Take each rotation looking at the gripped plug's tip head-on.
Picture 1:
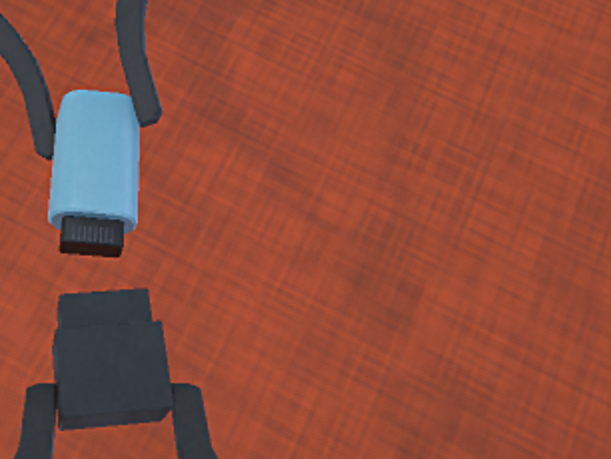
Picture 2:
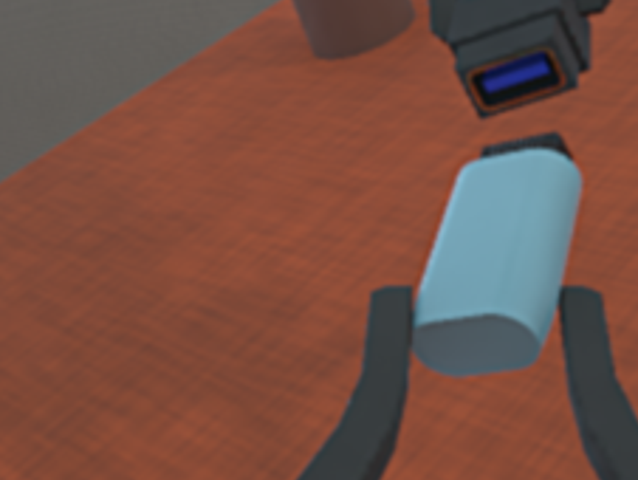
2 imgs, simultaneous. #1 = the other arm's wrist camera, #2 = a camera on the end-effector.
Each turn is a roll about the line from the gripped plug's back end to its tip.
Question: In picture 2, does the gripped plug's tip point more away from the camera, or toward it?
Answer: Away
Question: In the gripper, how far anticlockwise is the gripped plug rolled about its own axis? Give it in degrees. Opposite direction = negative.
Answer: -25
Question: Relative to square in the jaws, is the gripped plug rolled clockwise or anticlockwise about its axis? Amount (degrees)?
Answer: 25° clockwise
